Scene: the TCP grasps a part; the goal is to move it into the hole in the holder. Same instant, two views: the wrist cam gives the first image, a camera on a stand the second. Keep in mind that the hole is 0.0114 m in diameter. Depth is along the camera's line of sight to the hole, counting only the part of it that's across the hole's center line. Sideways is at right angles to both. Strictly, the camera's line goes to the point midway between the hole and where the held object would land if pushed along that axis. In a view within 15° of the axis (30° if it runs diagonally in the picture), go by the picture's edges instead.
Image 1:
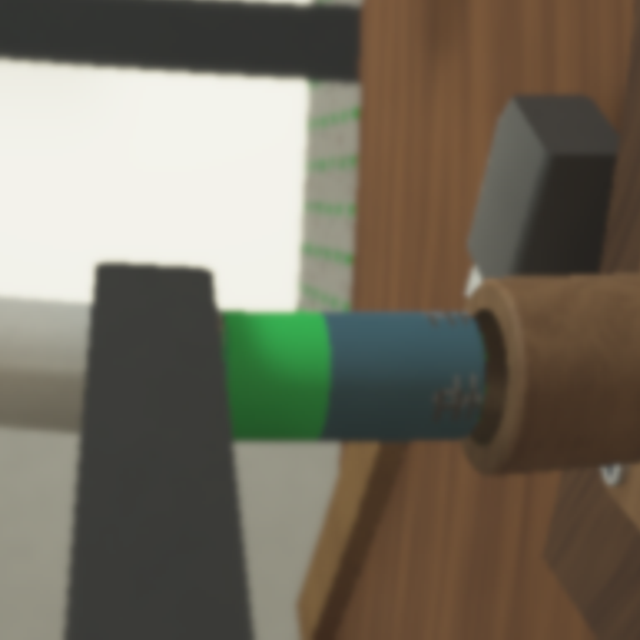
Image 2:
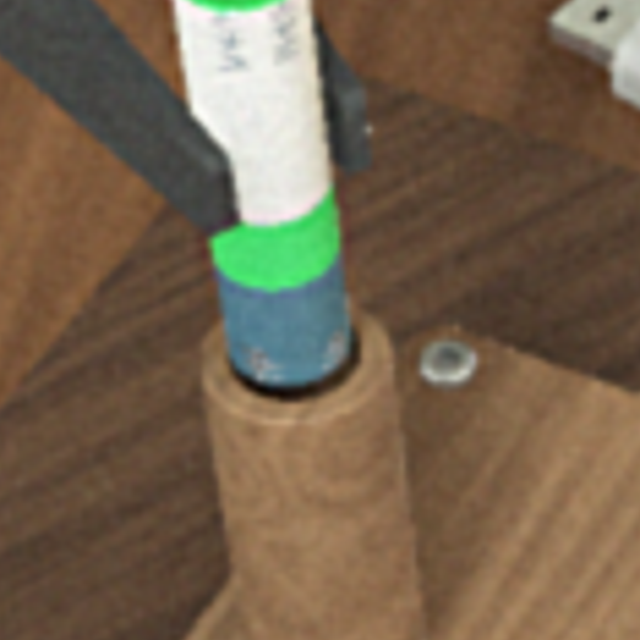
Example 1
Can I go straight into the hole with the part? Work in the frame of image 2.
Yes. It's lined up and straight, so guide it straight in.
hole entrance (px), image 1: (482, 377)
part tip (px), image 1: (465, 375)
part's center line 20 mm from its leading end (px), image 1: (215, 375)
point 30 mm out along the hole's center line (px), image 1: (103, 371)
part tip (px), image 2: (290, 343)
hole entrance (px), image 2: (294, 353)
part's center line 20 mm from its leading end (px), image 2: (266, 178)
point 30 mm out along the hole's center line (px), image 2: (259, 103)
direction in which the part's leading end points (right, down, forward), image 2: [-0.10, 0.64, 0.76]
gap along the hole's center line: 1.5 mm
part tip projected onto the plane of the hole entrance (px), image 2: (291, 355)
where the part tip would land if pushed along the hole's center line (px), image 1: (483, 374)
